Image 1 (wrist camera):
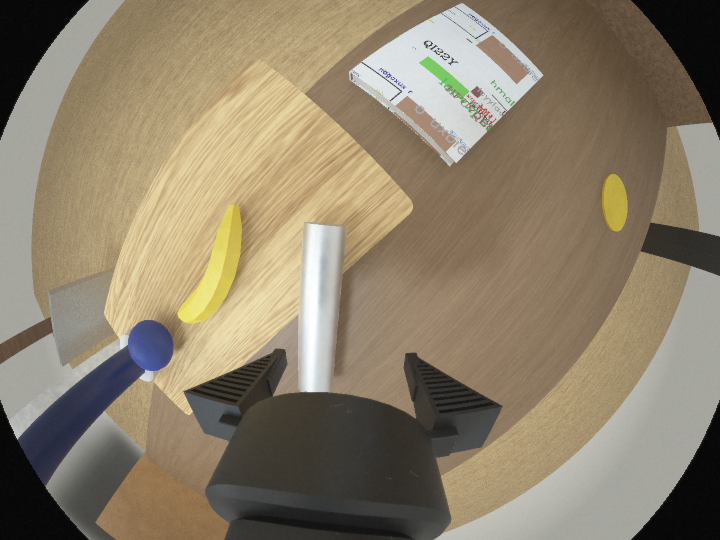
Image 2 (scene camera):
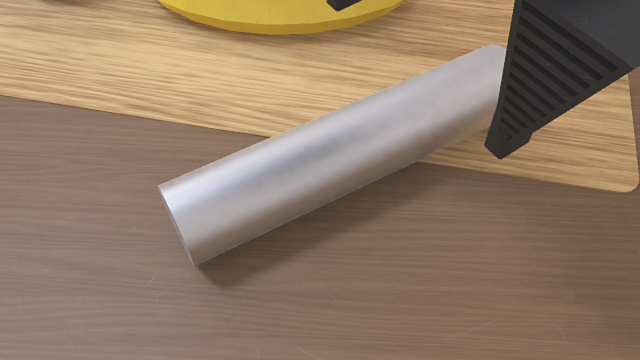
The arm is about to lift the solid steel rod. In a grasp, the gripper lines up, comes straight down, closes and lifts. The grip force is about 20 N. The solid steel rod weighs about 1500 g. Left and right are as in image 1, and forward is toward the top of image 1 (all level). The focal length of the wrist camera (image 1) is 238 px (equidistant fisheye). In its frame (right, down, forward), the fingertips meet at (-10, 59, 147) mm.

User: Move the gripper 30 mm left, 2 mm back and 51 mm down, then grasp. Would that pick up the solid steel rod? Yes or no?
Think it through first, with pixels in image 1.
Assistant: Open fingertips: (270, 324) and (359, 328)
Their height above the table: 41 mm
Way in: clear.
Between the pads: nothing. They close 4 mm short of it.
Answer: No
